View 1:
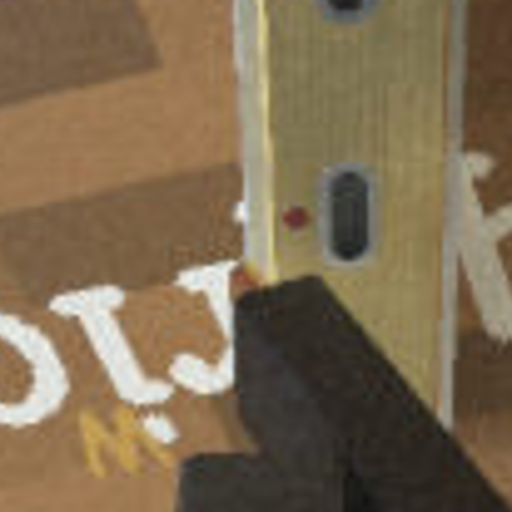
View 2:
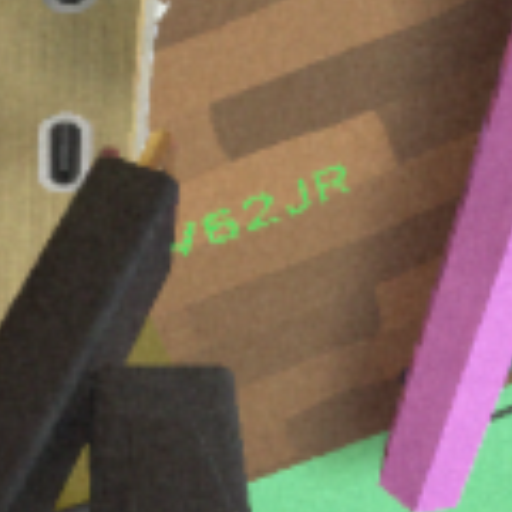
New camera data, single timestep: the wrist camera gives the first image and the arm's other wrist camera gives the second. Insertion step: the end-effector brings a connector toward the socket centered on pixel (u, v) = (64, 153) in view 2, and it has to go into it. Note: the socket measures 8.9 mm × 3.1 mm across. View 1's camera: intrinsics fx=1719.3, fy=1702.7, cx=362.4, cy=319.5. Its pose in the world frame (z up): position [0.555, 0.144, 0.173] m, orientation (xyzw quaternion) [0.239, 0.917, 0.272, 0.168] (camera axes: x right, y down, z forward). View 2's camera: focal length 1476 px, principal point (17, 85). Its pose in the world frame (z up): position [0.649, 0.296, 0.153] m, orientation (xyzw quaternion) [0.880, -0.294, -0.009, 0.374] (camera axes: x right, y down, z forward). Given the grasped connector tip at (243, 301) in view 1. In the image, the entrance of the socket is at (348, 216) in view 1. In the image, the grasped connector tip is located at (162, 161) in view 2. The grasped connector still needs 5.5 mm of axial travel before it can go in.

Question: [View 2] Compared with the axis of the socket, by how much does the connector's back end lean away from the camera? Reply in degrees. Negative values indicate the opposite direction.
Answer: -2
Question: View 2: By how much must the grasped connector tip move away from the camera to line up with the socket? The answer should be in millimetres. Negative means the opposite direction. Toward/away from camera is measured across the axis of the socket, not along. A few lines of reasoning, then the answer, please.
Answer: View 2: tip at (162, 161), socket at (64, 153)
View 1: tip at (243, 301), socket at (348, 216)
Let g be the gap along the axis, d the offset away from view 2's camera, and s the offset to the right in view 2
s ≈ 9.2 mm
In view 2 it looks 1.0 mm out along the axis: 0.71 g + 0.7 d - 0.03 s = 1.0
In view 1 it looks 6.7 mm out along the axis: 0.54 g - 0.84 d + 0.06 s = 6.7
Solving: g = 5.5 mm, d = -3.8 mm
Answer: 3.8
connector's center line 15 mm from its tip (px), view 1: (319, 403)
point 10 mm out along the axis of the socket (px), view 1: (351, 284)
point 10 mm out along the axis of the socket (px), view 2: (67, 230)
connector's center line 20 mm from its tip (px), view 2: (79, 317)
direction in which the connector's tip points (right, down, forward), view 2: [0.41, -0.62, 0.67]
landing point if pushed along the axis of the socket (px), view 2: (158, 119)
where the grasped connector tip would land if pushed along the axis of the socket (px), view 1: (245, 263)
